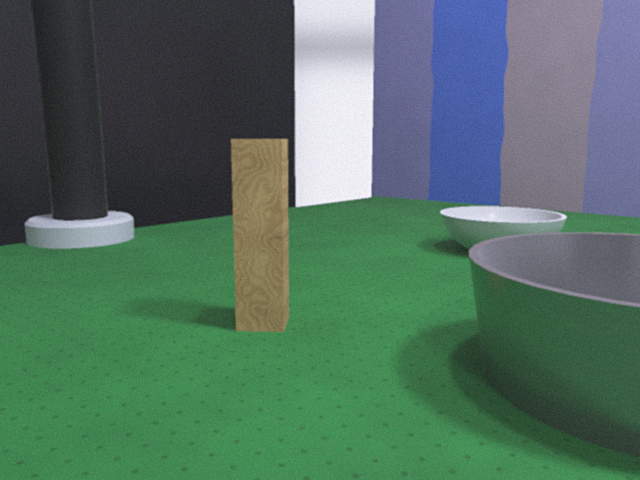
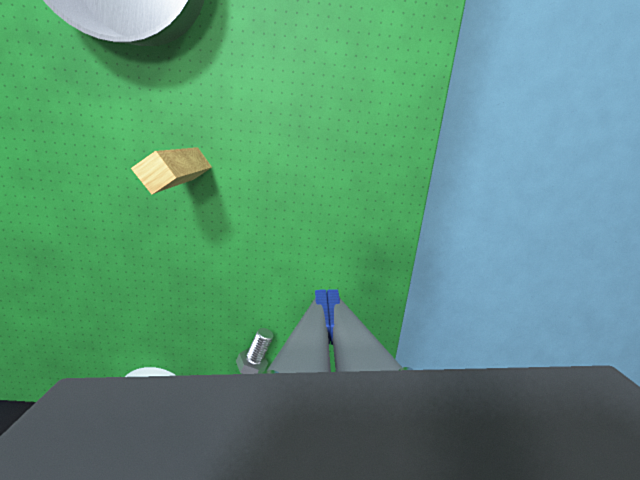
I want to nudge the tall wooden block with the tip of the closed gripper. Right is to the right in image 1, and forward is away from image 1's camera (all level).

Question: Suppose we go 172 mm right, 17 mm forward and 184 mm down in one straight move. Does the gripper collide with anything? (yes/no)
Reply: no
